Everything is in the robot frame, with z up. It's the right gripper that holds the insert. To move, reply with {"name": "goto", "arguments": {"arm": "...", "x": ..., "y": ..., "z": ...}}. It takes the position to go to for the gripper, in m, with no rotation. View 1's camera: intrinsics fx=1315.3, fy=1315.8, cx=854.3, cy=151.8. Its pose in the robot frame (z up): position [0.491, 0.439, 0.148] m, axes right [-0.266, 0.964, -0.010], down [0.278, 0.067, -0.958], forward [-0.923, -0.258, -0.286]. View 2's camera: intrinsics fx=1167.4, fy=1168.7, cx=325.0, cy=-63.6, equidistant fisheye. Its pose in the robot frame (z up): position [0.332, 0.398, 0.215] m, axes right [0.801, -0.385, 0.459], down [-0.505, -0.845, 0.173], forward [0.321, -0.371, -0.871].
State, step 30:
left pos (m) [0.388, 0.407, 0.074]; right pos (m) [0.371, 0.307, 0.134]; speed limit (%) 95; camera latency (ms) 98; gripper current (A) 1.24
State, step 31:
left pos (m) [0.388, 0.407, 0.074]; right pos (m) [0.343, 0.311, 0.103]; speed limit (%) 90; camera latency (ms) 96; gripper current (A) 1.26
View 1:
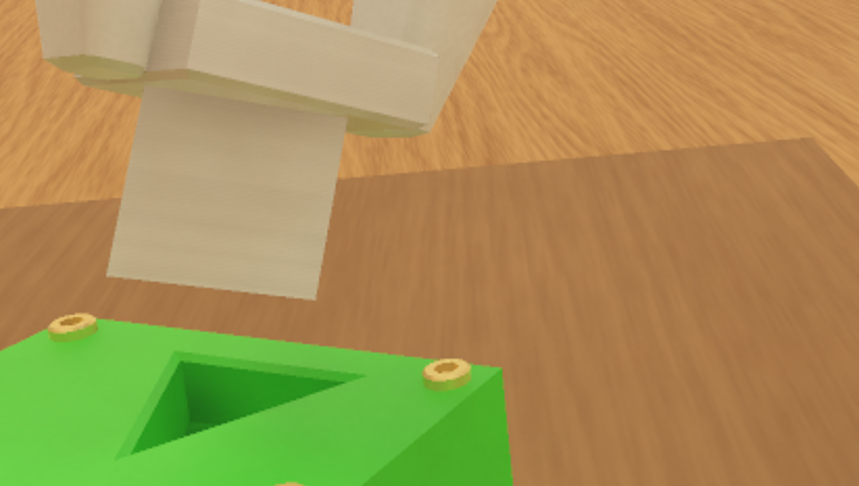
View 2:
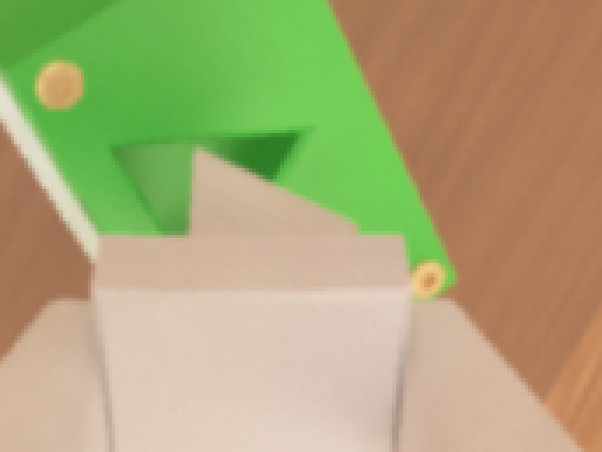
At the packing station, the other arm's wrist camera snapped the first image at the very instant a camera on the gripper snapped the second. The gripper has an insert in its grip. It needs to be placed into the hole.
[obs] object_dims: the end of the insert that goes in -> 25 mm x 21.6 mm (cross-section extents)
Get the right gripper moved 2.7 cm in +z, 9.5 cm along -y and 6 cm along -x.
{"name": "goto", "arguments": {"arm": "right", "x": 0.283, "y": 0.216, "z": 0.130}}
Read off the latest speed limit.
90%
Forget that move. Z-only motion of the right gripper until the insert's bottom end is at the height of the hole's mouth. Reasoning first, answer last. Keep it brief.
Now at [0.343, 0.311, 0.103]
Move by [0.000, 0.000, -0.016]
x: 0.343 + 0.000 = 0.343
y: 0.311 + 0.000 = 0.311
z: 0.103 - 0.016 = 0.087
Final answer: {"name": "goto", "arguments": {"arm": "right", "x": 0.343, "y": 0.311, "z": 0.087}}
